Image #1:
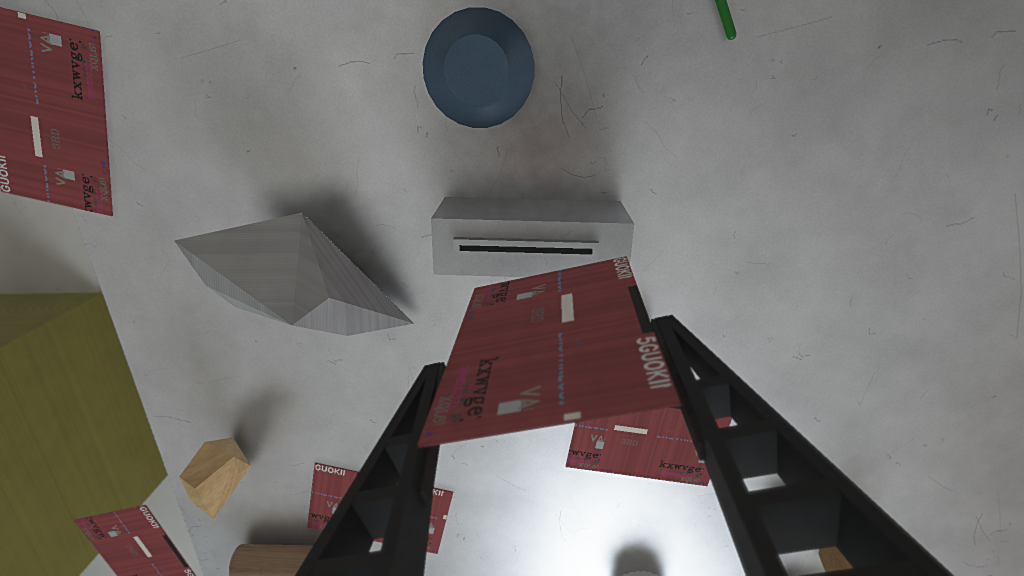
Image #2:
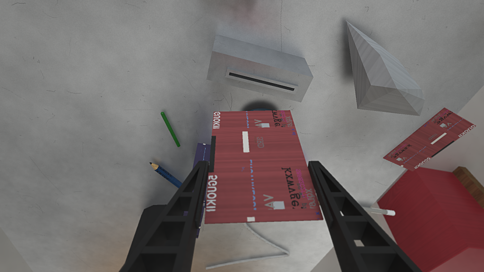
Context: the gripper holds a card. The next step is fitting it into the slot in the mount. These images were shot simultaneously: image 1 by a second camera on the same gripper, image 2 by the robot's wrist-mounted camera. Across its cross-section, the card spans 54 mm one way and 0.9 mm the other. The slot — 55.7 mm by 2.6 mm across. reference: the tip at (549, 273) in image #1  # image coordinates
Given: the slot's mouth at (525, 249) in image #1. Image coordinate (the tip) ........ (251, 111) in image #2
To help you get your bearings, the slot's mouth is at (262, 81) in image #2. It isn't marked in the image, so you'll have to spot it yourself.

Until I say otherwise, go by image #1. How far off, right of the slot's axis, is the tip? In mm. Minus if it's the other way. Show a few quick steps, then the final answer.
Tip at (549, 273), slot at (525, 249)
Gap along the axis ≈ 38.5 mm
Pushed straight in, it lands at (546, 239)
Its miss has a component of 21.2 px right
Scale that way ≈ 2.41 px/mm
Offset = 21.2 / 2.41 = 8.8 mm
So: +8.8
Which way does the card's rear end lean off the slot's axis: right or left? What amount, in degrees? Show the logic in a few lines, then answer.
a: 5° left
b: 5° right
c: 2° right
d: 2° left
Tip at (549, 273)
50 mm back along its center line: (546, 341)
If it were straight, that would be at (553, 342)
The difference has a component of 7.2 px left
At about 3.81 px/mm, that's 7.2 / 3.81 = 1.9 mm
Its rear end leans asin(1.9 / 50) = 2° that way, so its tip points right
So: d
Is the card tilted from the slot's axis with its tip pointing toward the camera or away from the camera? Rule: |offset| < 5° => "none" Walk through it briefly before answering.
Tip at (549, 273)
50 mm back along its center line: (546, 341)
If it were straight, that would be at (553, 342)
The difference has a component of 1.3 px toward the camera
At about 3.35 px/mm, that's 1.3 / 3.35 = 0.4 mm
Its rear end leans asin(0.4 / 50) = 0° that way
So: none
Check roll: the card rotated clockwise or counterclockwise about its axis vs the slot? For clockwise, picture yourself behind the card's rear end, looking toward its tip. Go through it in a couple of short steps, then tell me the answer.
Across its tip, its midline runs from (478, 288) to (622, 257)
Matched to the slot, that would run from (476, 270) to (623, 276)
So it's rolled about 15° counterclockwise
So: counterclockwise
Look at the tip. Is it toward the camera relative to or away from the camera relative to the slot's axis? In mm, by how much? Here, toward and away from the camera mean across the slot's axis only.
4.5 mm toward
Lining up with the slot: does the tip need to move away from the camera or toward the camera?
away
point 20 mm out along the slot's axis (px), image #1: (524, 266)
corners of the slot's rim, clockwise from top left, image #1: (459, 245), (592, 248), (592, 254), (459, 250)
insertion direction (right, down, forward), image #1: [0.04, -0.39, 0.92]
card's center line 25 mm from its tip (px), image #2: (254, 134)
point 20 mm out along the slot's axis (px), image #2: (263, 94)
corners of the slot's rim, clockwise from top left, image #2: (229, 72), (294, 88), (293, 91), (228, 75)
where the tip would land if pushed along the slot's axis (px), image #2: (250, 84)
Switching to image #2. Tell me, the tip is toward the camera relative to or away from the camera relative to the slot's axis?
away
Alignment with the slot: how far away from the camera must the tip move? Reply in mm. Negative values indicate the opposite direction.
-1.3
